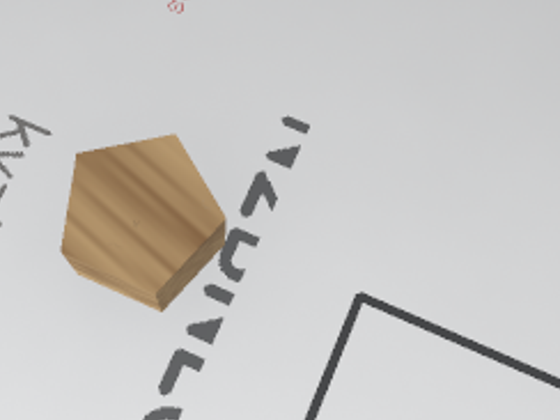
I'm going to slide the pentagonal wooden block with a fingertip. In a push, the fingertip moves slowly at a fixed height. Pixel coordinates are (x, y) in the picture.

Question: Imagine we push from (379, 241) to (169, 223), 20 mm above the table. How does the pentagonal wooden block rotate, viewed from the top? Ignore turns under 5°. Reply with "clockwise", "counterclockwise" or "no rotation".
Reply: no rotation
